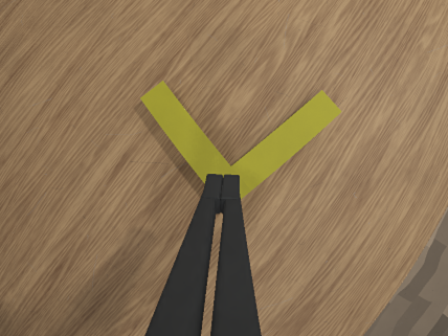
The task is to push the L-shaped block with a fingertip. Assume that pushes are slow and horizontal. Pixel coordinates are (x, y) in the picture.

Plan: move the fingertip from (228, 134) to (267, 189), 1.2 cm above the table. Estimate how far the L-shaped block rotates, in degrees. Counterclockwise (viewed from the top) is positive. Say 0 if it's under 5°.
0
